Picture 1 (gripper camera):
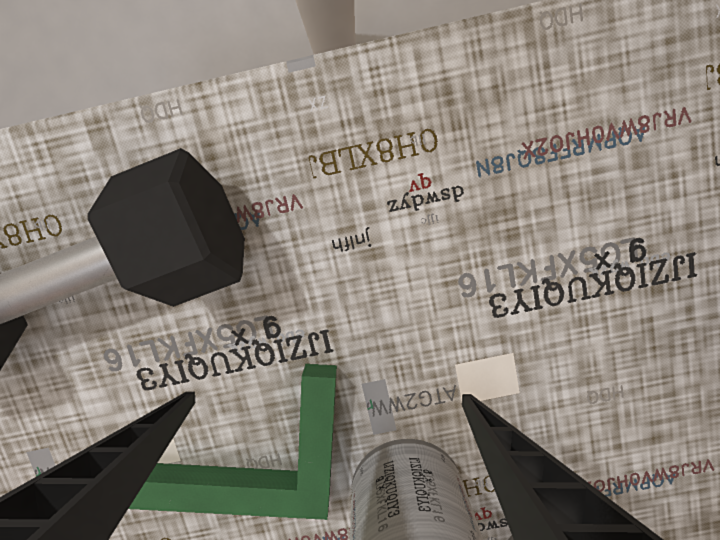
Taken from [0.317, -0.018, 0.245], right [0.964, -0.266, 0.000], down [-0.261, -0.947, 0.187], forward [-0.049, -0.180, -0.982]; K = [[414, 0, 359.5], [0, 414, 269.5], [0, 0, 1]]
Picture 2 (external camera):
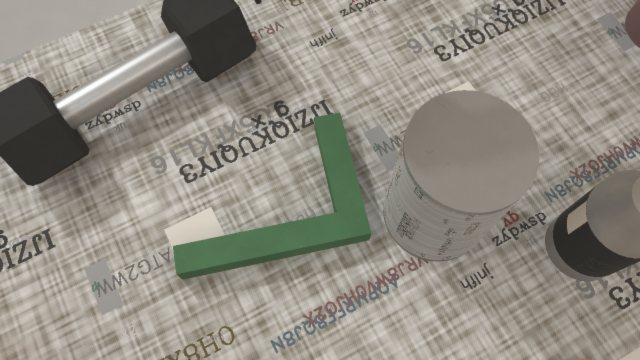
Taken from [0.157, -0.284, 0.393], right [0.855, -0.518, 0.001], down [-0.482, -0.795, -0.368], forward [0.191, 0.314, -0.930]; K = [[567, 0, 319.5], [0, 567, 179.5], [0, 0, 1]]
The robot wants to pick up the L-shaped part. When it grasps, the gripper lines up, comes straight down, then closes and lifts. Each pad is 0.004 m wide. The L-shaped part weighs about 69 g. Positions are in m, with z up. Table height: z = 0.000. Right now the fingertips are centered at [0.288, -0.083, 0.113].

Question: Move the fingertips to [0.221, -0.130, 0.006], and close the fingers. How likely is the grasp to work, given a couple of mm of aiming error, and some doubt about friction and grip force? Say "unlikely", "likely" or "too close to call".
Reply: too close to call

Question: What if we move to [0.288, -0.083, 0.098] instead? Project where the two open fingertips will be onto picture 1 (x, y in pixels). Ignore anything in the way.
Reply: [211, 377] and [452, 379]

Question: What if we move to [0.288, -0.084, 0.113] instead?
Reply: [196, 398] and [462, 401]

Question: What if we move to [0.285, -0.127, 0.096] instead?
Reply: [239, 473] and [466, 475]

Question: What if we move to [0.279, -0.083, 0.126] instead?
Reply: [150, 424] and [442, 427]

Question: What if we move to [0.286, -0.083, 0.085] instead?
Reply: [216, 365] and [440, 367]

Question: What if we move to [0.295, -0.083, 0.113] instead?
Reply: [212, 392] and [479, 395]

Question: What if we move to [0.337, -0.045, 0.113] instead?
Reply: [297, 253] and [582, 256]
